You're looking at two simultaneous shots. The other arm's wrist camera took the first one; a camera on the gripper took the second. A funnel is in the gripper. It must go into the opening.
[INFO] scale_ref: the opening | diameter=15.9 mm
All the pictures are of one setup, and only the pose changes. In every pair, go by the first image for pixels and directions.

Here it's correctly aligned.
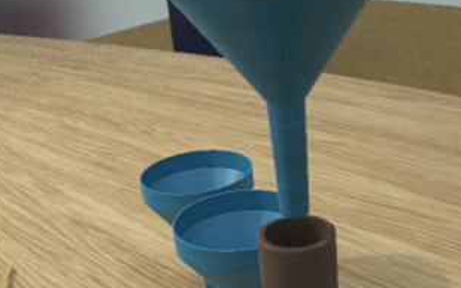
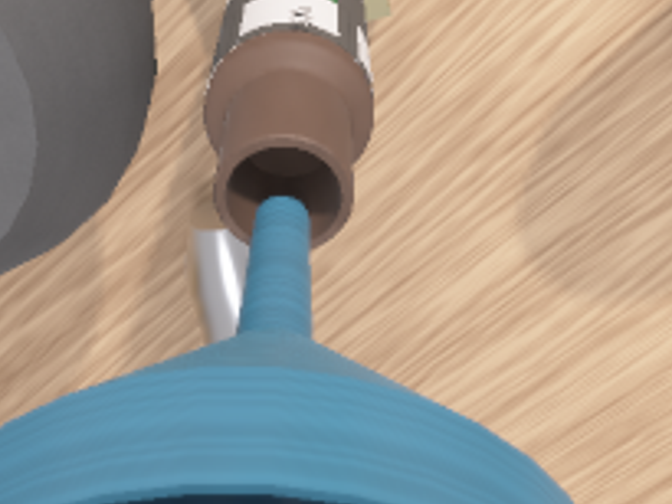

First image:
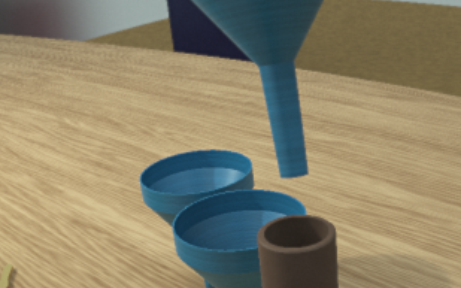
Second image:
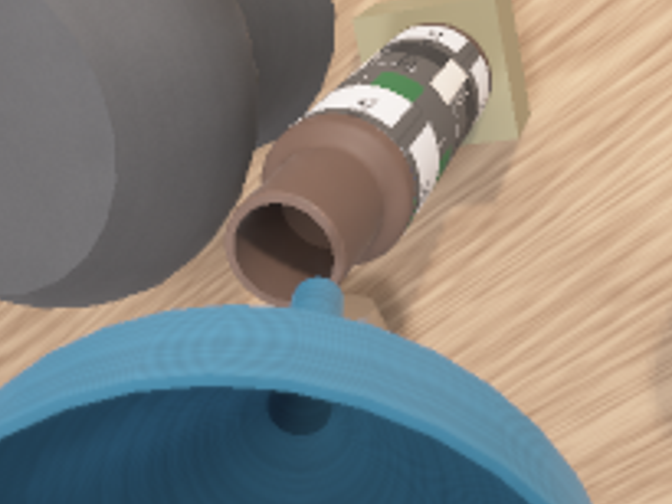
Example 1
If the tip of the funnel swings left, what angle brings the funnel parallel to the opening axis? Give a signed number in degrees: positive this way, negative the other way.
4.2
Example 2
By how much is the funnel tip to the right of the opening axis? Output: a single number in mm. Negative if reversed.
0.6
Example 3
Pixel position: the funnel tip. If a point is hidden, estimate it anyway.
x=294, y=175
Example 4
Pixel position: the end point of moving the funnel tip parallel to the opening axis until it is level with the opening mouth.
x=297, y=214

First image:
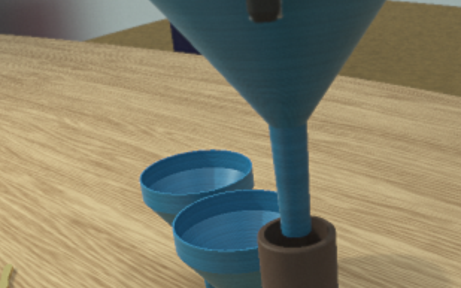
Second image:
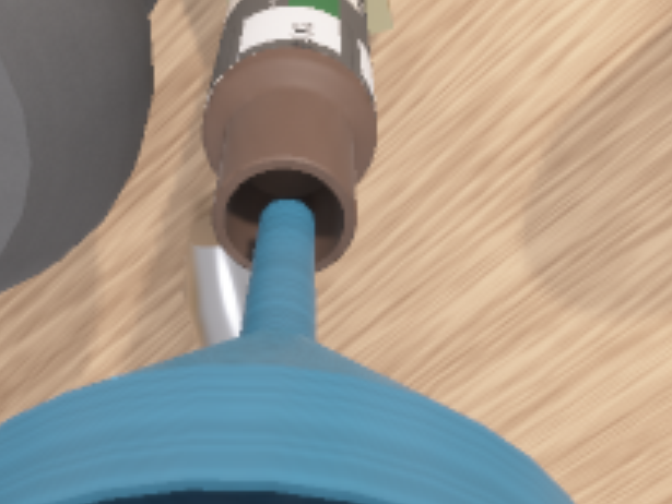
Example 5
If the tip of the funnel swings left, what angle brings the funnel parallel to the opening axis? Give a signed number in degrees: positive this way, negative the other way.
0.0
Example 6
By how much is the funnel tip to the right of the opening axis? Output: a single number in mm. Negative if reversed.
0.0
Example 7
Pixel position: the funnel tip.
x=296, y=230
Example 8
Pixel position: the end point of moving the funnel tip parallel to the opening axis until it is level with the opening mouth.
x=296, y=231

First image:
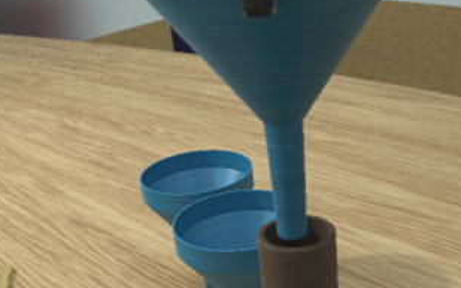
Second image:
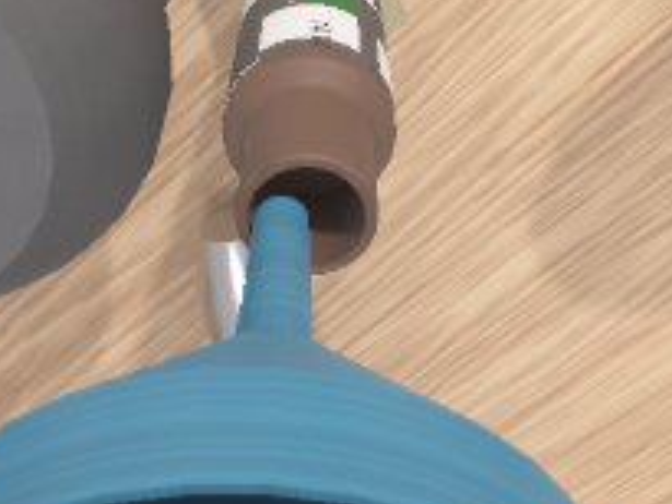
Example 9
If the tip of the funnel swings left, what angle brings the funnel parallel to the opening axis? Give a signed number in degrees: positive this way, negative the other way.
0.0
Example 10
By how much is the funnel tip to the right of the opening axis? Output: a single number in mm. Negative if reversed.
-0.9
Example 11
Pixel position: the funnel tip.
x=292, y=232
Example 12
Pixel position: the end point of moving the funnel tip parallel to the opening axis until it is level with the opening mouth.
x=293, y=238

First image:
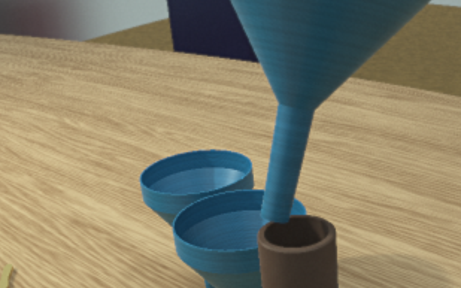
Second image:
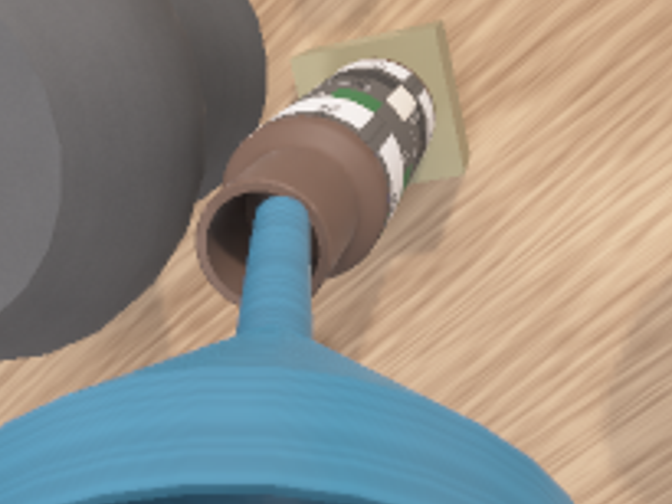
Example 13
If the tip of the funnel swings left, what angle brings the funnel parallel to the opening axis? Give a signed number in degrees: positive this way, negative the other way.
-16.0
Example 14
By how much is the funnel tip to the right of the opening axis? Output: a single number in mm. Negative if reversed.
-5.0
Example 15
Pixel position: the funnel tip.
x=274, y=218
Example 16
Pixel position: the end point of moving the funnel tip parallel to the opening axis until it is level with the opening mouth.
x=275, y=227

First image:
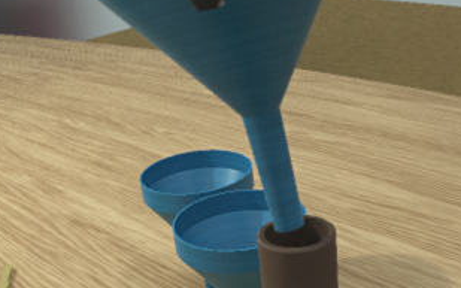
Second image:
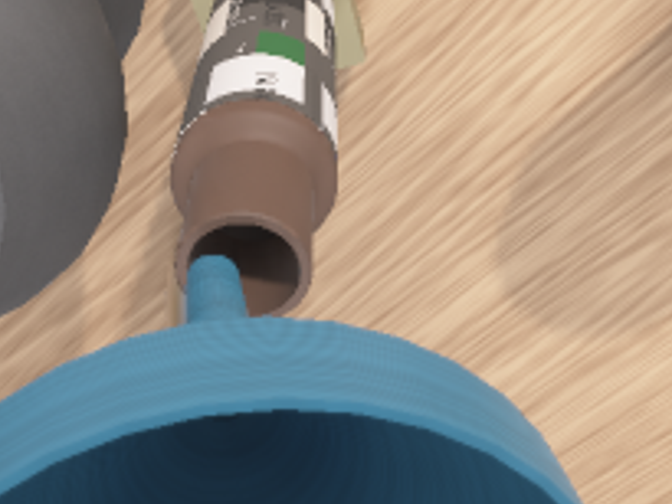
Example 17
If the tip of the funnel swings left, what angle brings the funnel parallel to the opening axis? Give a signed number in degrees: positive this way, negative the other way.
8.8
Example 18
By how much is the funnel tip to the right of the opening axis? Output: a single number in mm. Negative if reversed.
-1.5
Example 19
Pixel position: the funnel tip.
x=289, y=226
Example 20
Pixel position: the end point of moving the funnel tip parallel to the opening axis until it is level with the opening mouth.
x=290, y=239
